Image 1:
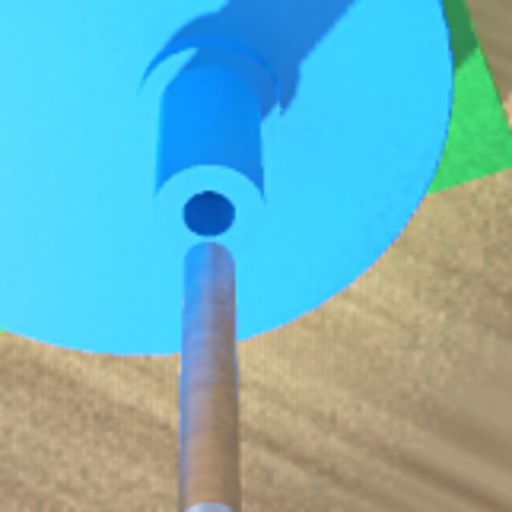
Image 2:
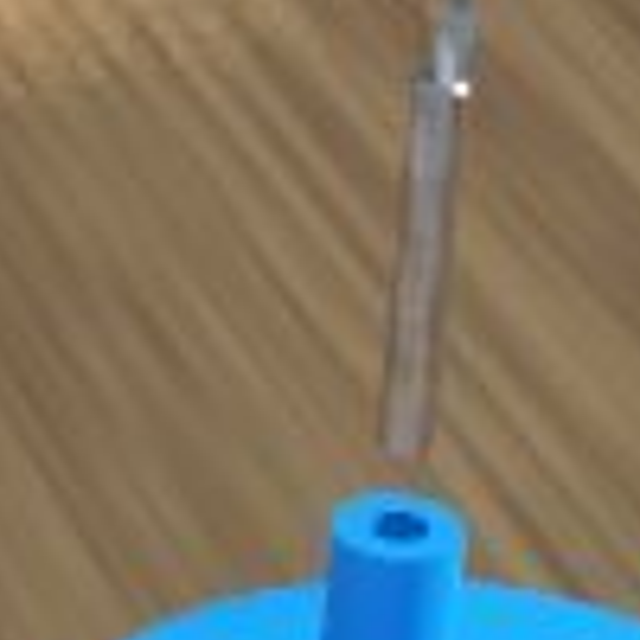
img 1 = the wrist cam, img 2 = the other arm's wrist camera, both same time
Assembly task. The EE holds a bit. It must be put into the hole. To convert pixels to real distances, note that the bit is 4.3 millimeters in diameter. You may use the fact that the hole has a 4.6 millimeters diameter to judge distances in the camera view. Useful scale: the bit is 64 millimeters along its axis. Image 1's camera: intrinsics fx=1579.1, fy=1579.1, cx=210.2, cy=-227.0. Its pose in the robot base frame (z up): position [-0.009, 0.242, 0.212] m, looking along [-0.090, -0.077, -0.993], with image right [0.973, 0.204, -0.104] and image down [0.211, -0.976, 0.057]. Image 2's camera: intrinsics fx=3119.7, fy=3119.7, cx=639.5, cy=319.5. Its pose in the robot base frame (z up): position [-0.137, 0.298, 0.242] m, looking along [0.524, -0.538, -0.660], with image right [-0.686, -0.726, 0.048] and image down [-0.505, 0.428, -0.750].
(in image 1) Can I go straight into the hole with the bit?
Yes. It's lined up and straight, so push it straight in.
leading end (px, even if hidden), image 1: [208, 260]
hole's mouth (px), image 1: [208, 214]
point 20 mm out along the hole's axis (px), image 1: [208, 373]
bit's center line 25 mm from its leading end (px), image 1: [209, 490]
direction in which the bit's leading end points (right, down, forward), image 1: [0.00, -0.33, 0.94]
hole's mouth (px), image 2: [398, 526]
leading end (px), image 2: [405, 447]
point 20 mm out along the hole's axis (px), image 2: [423, 279]
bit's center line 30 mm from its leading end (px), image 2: [442, 58]
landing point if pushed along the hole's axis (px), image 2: [397, 527]
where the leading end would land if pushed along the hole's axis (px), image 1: [208, 212]
